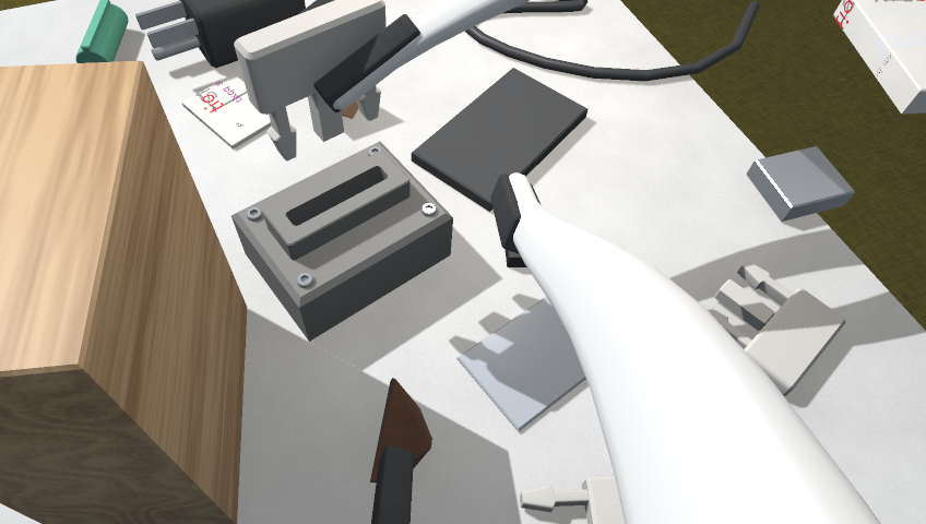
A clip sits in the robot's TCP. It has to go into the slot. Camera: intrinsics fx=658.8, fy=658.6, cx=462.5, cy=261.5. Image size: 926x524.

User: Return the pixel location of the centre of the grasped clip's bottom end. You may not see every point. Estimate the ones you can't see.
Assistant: (329, 133)

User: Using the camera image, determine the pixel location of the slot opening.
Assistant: (338, 194)

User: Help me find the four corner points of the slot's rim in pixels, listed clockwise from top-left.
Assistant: (283, 213), (378, 164), (389, 177), (294, 227)

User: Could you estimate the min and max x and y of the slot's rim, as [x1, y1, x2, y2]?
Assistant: [283, 164, 389, 227]

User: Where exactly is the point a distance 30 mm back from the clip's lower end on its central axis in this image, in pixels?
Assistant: (314, 37)

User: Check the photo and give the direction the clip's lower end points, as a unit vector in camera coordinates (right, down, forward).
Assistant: [-0.06, 0.56, 0.83]

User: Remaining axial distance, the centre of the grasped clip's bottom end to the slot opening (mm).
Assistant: 26.0 mm

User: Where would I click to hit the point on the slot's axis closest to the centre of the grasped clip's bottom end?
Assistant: (328, 131)

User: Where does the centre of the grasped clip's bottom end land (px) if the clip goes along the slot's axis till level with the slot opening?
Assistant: (338, 196)

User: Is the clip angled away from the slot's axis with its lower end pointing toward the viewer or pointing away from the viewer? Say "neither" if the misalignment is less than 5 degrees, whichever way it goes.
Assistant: neither

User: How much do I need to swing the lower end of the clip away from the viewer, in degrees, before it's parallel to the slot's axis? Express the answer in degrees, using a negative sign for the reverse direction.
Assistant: 0

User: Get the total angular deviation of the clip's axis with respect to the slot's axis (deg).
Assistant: 0 degrees
